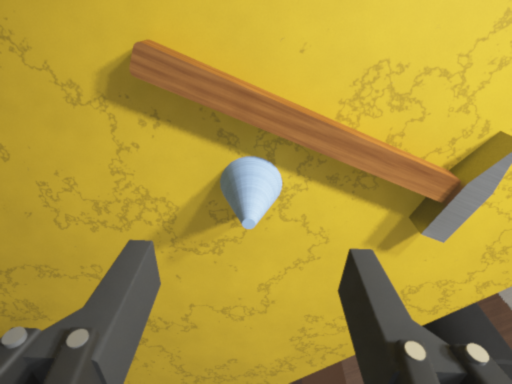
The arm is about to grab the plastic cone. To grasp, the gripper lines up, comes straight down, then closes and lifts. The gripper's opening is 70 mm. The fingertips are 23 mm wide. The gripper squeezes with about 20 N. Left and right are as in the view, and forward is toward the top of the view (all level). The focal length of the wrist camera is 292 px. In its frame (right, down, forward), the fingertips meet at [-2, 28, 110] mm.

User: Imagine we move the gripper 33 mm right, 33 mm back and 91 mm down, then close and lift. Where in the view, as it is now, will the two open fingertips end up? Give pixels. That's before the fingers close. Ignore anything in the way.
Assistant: [251, 202] and [351, 206]

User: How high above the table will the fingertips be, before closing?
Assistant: 28 mm

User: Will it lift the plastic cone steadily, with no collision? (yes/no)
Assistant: no

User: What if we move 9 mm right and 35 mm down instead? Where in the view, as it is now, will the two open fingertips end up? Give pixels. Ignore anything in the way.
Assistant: [198, 209] and [344, 215]

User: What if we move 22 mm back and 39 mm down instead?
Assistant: [186, 239] and [318, 244]
